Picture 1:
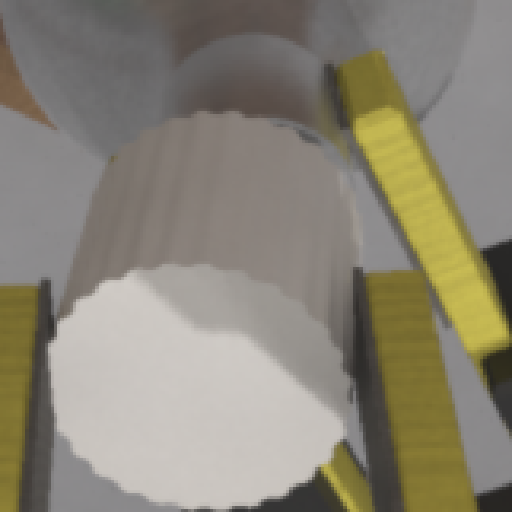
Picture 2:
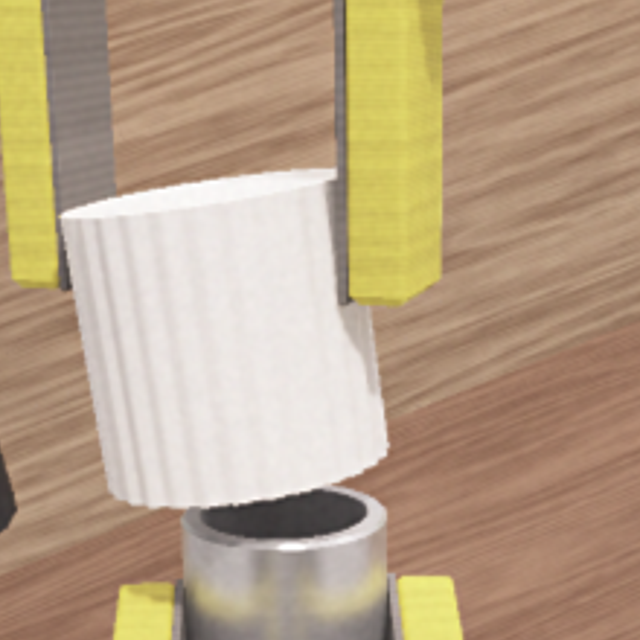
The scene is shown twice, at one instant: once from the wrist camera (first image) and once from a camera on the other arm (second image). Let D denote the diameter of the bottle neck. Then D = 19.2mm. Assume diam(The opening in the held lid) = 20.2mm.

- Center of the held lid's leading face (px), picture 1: [224, 230]
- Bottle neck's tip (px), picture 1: [258, 205]
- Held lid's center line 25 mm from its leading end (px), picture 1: [196, 389]
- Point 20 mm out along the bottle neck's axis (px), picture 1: [269, 323]
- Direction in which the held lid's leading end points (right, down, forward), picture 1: [0.13, -0.53, 0.84]
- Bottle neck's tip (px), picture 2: [283, 512]
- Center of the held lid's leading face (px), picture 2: [248, 465]
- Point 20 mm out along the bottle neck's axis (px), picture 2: [278, 299]
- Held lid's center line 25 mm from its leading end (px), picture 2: [206, 195]
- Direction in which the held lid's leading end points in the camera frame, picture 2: [0.15, 0.95, 0.27]
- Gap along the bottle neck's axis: 4 mm
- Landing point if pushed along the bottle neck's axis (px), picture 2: [249, 509]
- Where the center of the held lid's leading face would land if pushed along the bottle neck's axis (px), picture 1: [223, 207]
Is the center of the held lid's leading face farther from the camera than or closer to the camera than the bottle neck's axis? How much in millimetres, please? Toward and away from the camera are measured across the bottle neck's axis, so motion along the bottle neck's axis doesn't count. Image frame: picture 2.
Farther, 1 mm
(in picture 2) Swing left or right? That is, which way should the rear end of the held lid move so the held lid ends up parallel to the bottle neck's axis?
Right
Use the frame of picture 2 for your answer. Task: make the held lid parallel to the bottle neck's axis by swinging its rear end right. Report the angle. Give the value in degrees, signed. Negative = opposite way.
6.8
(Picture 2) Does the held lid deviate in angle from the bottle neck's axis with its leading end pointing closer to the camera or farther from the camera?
Closer
